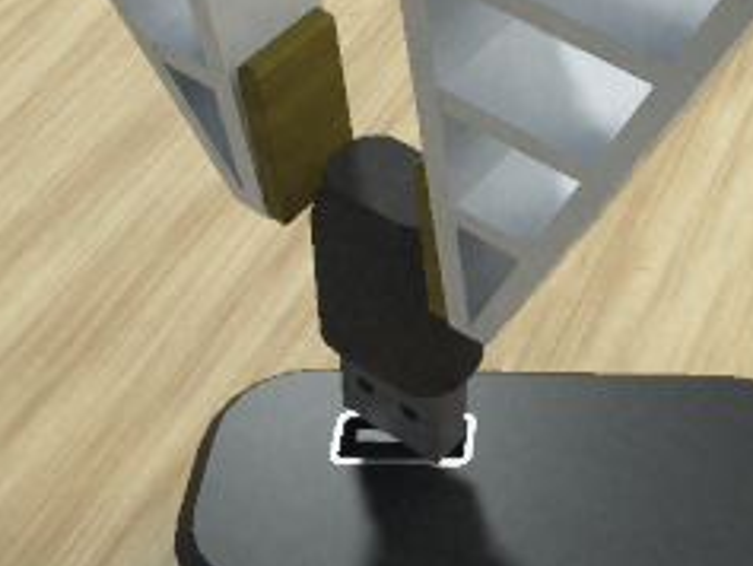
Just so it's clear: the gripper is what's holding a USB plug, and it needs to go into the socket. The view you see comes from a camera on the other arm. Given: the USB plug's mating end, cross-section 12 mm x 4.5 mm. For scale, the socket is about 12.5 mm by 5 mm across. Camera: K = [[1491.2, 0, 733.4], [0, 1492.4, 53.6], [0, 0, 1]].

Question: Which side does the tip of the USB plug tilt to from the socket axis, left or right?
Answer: left
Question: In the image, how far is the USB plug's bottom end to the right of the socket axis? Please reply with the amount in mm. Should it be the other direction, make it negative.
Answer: 0.3
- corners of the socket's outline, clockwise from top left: (344, 417), (469, 419), (464, 460), (336, 458)
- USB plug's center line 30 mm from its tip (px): (397, 204)
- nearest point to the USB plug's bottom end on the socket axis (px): (401, 414)
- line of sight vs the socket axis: 37 degrees
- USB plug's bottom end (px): (404, 420)
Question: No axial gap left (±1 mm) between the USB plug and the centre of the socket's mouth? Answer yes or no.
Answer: no
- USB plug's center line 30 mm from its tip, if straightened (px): (380, 202)
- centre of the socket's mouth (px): (403, 438)
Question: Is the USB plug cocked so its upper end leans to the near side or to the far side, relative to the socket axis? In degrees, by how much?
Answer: near side, 1 degree
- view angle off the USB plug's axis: 37 degrees
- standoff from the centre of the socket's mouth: 3.8 mm
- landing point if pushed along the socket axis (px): (407, 444)
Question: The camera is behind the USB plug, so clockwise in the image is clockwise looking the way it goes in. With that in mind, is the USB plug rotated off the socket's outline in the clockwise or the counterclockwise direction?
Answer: It's rotated off in the clockwise direction.
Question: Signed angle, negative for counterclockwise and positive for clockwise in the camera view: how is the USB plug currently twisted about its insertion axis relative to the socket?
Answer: 33°
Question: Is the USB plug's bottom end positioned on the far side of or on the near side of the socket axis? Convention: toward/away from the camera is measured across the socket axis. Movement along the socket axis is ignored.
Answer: near side
